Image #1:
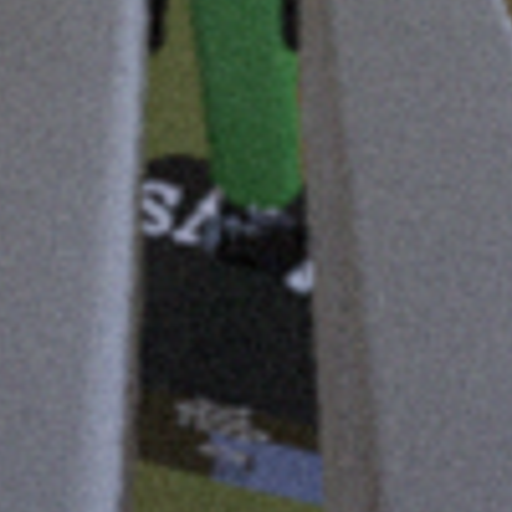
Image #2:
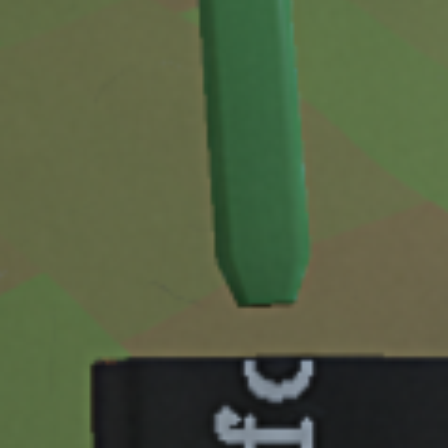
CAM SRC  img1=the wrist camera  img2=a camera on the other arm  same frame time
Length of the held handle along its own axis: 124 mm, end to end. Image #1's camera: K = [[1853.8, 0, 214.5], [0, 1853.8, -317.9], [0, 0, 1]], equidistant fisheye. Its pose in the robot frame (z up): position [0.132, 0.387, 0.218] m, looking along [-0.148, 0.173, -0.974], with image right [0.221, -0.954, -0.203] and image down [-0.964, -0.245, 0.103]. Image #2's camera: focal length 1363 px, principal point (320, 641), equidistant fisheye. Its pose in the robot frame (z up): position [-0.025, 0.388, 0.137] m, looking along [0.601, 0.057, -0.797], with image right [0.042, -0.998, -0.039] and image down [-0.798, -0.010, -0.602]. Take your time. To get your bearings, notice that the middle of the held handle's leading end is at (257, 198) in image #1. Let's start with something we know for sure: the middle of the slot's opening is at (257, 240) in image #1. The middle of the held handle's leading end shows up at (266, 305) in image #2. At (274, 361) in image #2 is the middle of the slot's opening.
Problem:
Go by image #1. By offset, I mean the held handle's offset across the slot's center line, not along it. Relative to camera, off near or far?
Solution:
Far
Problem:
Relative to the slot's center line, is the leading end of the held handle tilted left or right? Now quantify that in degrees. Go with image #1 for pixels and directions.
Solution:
Right, 4 degrees
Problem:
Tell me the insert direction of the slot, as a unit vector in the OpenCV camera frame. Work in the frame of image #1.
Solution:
[0.00, 0.58, 0.81]
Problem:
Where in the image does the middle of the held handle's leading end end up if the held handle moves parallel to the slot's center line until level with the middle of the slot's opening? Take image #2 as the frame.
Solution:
(267, 362)
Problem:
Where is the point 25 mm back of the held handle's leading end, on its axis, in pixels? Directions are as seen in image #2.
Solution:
(246, 24)
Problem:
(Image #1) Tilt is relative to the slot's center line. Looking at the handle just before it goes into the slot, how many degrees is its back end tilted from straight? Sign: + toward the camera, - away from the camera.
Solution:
-5°
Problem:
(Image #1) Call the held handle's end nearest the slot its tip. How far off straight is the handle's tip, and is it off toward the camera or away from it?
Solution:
5°, toward the camera
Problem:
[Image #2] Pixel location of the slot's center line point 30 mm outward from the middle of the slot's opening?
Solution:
(274, 6)
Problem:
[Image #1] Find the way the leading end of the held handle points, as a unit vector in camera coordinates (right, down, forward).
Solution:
[0.05, 0.65, 0.76]
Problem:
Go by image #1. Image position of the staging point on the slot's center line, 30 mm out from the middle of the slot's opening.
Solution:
(265, 119)
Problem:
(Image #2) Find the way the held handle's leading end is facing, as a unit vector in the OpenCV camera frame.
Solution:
[0.08, 0.99, 0.10]
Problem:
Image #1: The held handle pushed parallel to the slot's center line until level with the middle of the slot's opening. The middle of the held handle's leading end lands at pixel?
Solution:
(256, 215)
